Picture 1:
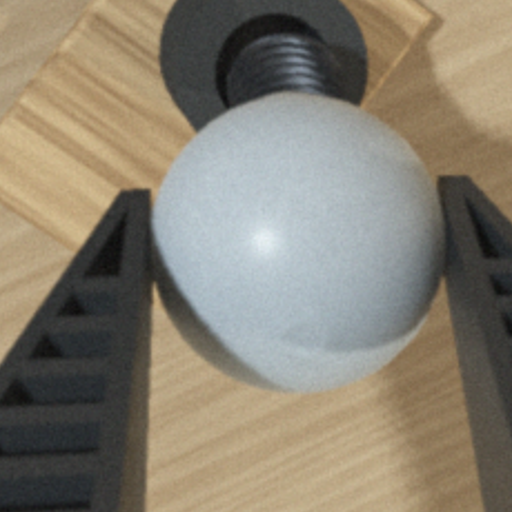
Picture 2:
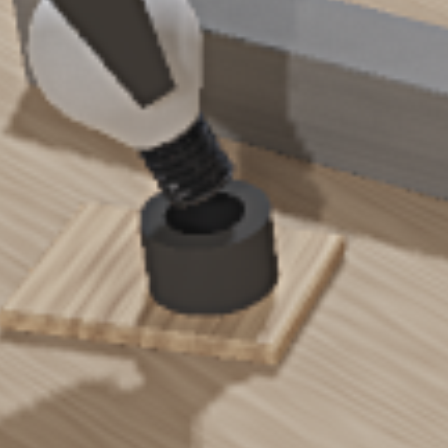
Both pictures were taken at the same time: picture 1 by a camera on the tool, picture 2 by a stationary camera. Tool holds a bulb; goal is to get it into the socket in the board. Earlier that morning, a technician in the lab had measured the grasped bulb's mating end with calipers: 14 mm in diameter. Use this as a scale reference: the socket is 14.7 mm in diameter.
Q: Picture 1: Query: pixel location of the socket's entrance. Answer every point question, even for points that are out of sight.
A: x=273, y=71
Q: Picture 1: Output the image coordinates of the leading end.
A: x=285, y=80
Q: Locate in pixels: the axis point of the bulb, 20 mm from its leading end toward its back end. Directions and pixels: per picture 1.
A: x=292, y=176
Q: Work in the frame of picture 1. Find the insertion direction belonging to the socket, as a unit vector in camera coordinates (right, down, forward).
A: [-0.24, -0.14, 0.96]
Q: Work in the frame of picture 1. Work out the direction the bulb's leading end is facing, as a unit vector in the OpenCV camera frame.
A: [-0.06, -0.47, 0.88]
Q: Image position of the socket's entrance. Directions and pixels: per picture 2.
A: x=204, y=212
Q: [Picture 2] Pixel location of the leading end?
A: x=202, y=185
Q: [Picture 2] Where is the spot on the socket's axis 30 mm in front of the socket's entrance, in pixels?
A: x=185, y=73
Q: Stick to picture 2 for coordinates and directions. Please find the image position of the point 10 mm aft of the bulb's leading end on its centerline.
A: x=175, y=142
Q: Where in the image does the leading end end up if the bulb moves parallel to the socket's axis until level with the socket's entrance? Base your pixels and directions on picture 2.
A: x=205, y=212
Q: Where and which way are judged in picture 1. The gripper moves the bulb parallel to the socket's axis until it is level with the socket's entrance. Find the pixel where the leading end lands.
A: x=274, y=70
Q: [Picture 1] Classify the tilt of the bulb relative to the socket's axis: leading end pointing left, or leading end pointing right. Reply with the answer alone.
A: Right
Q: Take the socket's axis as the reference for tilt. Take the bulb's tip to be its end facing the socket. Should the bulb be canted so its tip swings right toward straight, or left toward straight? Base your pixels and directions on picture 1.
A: Left
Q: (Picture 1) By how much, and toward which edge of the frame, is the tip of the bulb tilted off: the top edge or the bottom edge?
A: 20° toward the top edge
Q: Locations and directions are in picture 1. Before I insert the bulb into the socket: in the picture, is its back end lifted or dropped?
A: Dropped
